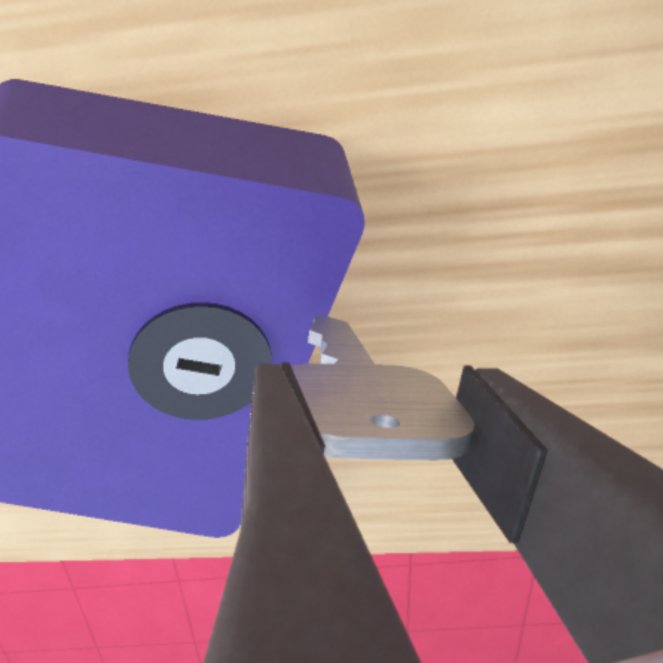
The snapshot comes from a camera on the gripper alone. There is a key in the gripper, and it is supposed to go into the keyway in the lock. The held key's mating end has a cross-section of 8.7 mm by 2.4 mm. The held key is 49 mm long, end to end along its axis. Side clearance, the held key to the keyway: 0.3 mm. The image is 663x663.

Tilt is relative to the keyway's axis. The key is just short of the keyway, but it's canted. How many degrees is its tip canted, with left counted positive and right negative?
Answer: +6°
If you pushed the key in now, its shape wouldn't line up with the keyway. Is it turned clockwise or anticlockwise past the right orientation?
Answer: It's turned anticlockwise past it.
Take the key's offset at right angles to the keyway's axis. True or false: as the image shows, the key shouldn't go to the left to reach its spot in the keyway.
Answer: False
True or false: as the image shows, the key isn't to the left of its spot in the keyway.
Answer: True
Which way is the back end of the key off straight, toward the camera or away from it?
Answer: Toward the camera, by 14°.
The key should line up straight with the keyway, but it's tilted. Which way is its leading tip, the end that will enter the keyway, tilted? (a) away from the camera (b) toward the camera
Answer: a
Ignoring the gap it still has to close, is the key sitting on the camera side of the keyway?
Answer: Yes
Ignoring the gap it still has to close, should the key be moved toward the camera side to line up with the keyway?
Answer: No
